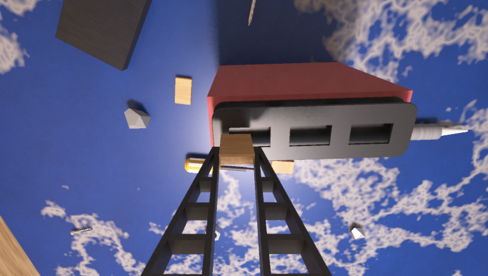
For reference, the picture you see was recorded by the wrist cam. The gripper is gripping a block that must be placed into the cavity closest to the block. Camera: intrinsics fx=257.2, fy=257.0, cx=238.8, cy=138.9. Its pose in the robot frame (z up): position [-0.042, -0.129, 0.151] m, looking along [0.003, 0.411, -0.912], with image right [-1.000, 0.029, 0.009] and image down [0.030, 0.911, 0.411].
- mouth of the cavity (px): (249, 137)
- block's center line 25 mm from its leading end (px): (236, 158)
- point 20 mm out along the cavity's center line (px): (251, 153)
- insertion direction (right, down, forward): [-0.01, -0.41, 0.91]
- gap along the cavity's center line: 4.3 mm
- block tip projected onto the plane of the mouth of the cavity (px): (235, 135)
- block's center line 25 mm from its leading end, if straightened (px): (235, 159)
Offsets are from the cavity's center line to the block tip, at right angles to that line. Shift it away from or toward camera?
Away
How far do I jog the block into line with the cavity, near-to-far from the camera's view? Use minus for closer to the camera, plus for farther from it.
+2.2 mm
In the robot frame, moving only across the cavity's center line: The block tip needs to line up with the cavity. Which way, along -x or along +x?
-x
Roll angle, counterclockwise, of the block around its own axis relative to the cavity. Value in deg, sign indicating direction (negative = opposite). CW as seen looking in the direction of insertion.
-2
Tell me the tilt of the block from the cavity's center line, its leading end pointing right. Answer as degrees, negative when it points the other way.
-2
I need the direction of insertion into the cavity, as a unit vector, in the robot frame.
[0.00, 0.00, -1.00]
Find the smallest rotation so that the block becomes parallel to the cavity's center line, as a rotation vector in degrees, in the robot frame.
[-2, 2, 0]
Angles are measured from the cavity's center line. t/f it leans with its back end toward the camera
true
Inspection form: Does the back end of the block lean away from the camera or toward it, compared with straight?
The back end leans 2° toward the camera.
